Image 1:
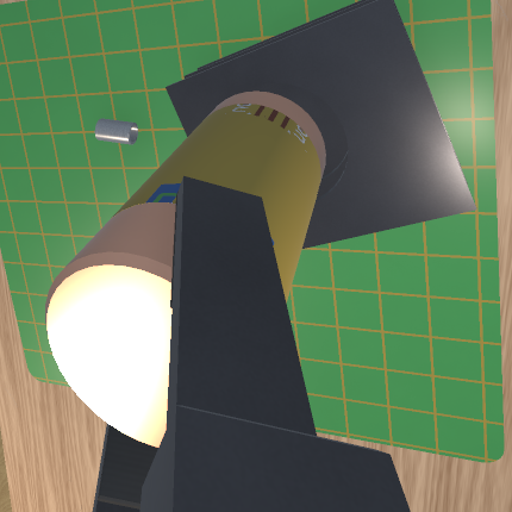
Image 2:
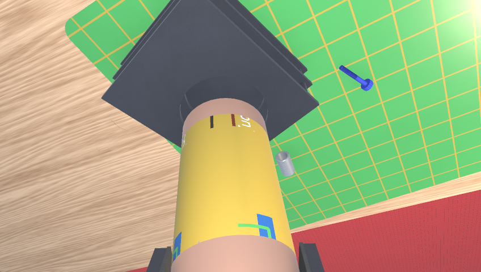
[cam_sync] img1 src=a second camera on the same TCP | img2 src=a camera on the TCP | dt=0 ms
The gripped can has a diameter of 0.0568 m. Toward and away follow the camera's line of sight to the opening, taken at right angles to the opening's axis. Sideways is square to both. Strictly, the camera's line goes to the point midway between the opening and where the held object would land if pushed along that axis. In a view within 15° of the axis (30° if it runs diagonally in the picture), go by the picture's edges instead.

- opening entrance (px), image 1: (279, 147)
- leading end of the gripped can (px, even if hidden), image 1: (262, 149)
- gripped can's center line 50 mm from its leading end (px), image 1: (230, 204)
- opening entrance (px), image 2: (223, 114)
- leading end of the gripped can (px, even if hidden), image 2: (224, 130)
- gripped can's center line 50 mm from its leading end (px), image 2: (228, 186)
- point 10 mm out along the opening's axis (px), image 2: (223, 123)
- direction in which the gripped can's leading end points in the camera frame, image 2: [-0.08, -0.65, 0.76]
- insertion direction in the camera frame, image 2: [-0.01, -0.66, 0.75]
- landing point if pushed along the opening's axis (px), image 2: (224, 121)
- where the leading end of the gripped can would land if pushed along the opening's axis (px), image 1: (267, 142)

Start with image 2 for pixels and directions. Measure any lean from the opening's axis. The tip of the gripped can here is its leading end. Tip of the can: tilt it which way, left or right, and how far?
4° to the right

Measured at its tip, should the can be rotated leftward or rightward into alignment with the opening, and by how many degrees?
Rightward, 4°

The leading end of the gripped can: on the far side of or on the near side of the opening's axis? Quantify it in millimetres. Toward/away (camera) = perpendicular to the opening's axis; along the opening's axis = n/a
far side, 6.2 mm

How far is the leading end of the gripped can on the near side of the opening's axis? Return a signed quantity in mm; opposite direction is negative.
-6.2
